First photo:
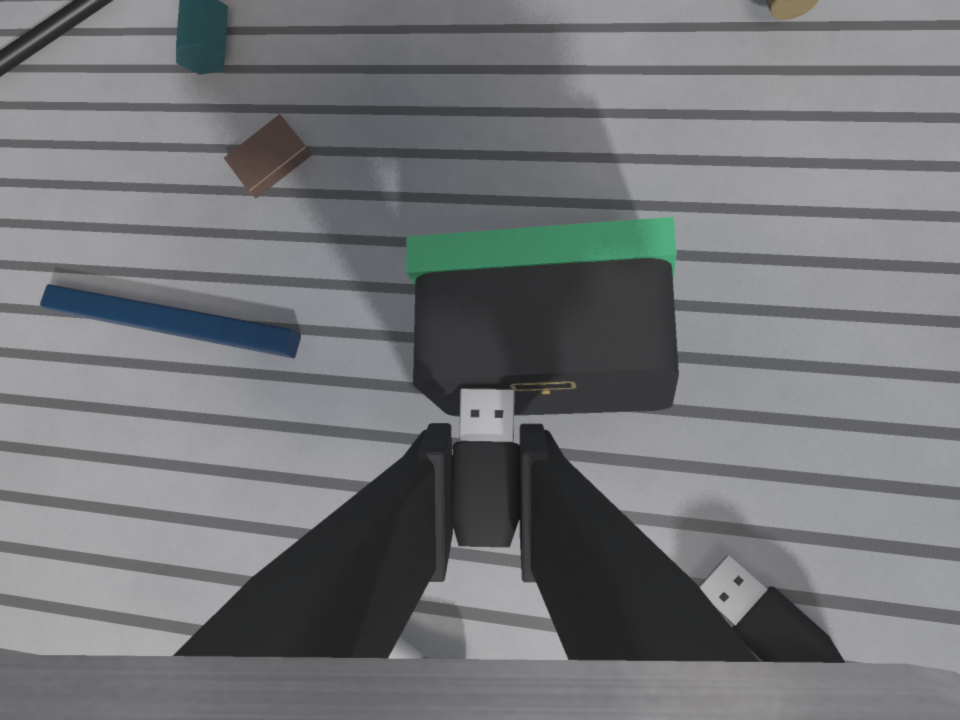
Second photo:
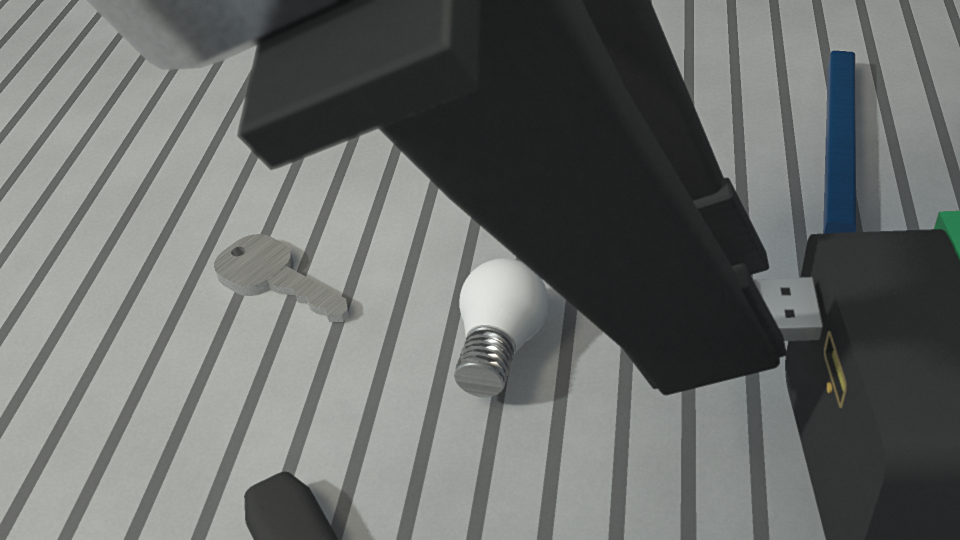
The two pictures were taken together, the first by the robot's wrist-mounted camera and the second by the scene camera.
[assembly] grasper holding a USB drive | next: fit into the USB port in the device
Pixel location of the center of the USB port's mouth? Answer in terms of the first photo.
(543, 386)
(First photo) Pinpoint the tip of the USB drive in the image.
(487, 390)
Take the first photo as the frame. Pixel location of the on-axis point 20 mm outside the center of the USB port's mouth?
(545, 474)
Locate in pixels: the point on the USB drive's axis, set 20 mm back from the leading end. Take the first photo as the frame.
(485, 479)
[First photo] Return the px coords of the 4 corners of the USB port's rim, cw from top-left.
(514, 384), (570, 382), (572, 387), (517, 389)
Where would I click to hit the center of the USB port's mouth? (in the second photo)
(834, 368)
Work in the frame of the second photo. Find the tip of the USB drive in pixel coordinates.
(816, 308)
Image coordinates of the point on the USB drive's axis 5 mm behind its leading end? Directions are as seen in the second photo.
(790, 309)
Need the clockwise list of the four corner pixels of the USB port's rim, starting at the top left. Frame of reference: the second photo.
(829, 334), (845, 385), (840, 404), (825, 353)
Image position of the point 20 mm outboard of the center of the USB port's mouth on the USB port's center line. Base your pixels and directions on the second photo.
(726, 372)
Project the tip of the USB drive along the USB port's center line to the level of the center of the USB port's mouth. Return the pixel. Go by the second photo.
(823, 307)
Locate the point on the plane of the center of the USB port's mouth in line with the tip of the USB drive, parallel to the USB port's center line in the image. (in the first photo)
(487, 384)
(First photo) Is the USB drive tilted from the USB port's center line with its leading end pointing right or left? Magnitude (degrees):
1° right
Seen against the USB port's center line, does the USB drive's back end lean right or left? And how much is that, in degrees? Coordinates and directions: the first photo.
1° left
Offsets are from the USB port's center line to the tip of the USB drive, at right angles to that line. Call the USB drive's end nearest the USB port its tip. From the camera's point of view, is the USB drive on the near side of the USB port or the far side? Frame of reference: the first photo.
The near side.
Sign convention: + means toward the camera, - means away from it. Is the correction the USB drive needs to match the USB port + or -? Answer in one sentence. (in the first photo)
The correction is -.
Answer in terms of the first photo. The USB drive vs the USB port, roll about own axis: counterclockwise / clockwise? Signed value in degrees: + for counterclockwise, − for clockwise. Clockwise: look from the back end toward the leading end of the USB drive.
-9
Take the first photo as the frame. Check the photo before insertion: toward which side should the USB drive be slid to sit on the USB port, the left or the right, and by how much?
The right, 13 mm
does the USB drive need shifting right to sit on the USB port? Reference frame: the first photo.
yes
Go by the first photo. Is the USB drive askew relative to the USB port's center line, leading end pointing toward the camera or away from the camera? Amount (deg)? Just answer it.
2° toward
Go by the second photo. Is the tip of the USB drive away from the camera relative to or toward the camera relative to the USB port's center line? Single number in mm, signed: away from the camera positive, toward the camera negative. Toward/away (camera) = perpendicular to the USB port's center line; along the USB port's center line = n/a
5
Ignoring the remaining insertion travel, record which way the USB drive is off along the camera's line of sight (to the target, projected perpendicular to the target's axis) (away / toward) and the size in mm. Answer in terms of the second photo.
Away, 5 mm
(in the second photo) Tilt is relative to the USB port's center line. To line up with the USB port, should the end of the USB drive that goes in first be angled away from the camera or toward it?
away
